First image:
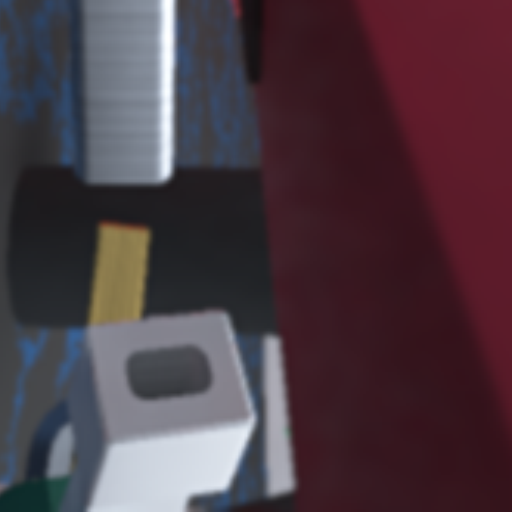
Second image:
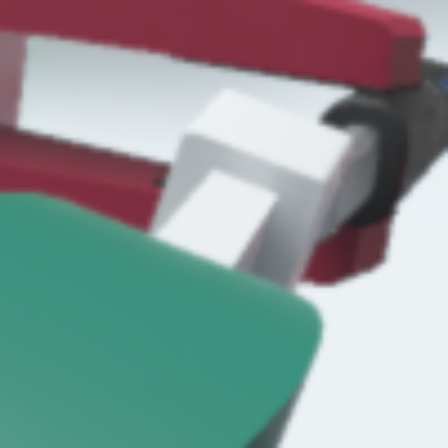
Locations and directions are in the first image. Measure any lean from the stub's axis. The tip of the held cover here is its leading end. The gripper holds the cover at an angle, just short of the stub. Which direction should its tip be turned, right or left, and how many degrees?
Left, 11 degrees
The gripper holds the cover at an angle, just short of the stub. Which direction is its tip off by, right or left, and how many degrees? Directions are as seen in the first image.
Right, 11 degrees
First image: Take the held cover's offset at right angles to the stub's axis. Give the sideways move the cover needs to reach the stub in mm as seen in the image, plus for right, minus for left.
-3.3 mm
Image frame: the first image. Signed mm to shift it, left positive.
3.3 mm
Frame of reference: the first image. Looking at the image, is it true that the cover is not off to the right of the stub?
No
